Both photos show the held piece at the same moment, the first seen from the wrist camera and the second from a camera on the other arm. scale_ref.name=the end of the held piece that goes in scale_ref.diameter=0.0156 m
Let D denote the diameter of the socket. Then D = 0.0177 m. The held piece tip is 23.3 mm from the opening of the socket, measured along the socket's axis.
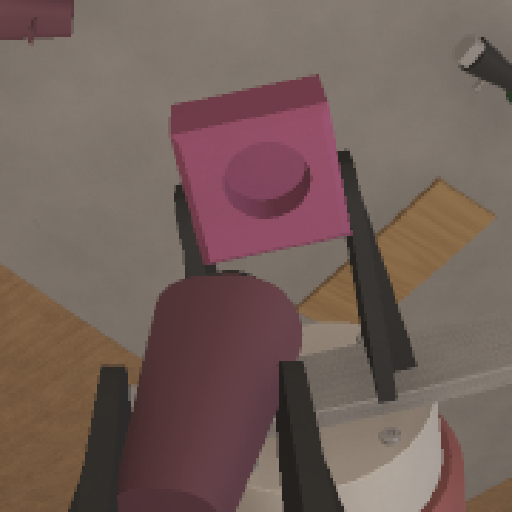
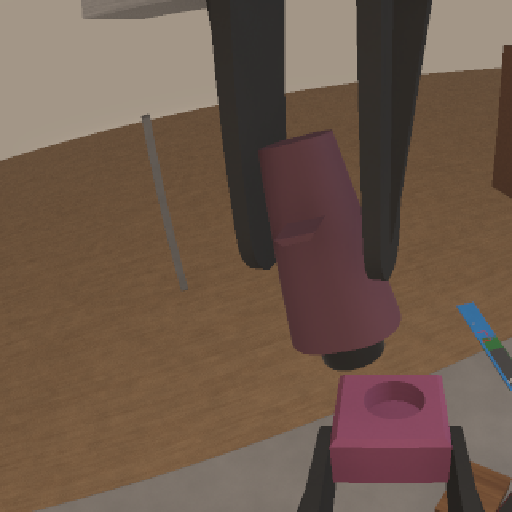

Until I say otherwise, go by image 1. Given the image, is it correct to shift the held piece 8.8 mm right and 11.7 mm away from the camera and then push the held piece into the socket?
Not yet. That move goes the wrong way. Swing the held piece's rear end 13° right, pivoting on its tip. Move the held piece 8.8 mm right and 11.7 mm toward the camera. Then slide it straight in.
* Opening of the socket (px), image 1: (267, 181)
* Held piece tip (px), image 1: (235, 302)
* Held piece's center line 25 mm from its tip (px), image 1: (208, 393)
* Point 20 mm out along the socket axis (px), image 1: (275, 235)
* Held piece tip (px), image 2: (354, 353)
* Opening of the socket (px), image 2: (394, 399)
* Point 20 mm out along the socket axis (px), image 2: (394, 341)
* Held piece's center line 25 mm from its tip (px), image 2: (327, 259)
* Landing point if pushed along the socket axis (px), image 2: (357, 424)
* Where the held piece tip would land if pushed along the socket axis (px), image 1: (230, 235)
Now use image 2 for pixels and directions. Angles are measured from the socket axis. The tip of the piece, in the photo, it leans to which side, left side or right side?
right
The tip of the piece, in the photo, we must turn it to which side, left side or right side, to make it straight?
left
